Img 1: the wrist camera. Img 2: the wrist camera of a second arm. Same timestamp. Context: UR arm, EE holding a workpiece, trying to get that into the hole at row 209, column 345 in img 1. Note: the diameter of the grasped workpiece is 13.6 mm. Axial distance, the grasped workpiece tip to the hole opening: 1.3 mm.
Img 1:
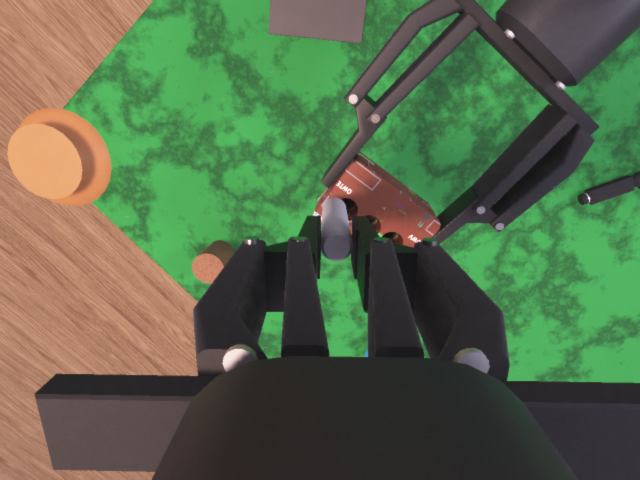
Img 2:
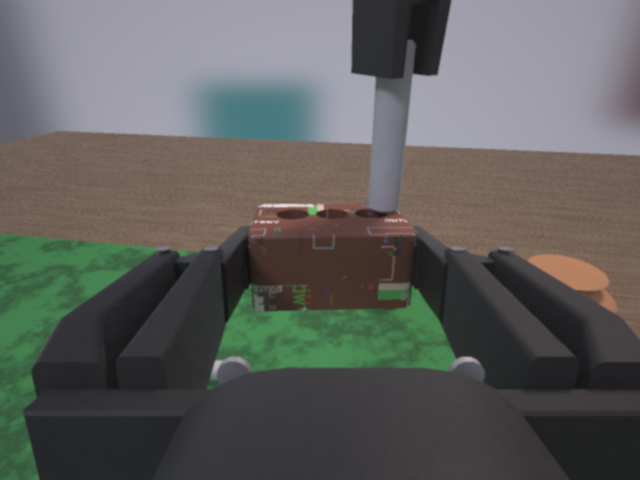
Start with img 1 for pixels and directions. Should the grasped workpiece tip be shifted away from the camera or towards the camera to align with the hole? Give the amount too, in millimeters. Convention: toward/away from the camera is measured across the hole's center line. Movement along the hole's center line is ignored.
0 mm

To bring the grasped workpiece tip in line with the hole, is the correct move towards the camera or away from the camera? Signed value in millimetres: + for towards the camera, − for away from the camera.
0

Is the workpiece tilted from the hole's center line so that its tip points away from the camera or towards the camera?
Away

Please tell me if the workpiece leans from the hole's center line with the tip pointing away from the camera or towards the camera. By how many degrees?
5° away

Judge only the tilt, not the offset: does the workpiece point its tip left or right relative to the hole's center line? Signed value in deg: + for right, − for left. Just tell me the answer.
-4

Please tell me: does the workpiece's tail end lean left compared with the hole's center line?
No

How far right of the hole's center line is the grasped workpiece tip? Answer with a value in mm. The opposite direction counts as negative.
-7

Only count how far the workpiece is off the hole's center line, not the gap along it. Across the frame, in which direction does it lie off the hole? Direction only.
left
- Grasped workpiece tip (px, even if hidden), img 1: [334, 208]
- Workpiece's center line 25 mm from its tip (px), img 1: [334, 220]
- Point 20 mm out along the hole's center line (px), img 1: [344, 222]
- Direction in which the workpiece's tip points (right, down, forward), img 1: [0.02, -0.32, 0.95]
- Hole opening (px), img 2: [370, 213]
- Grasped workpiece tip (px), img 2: [383, 208]
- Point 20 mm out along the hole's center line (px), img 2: [373, 167]
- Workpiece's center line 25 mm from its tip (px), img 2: [387, 152]
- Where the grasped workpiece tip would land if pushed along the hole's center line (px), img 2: [383, 211]
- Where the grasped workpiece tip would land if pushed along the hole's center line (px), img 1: [334, 207]
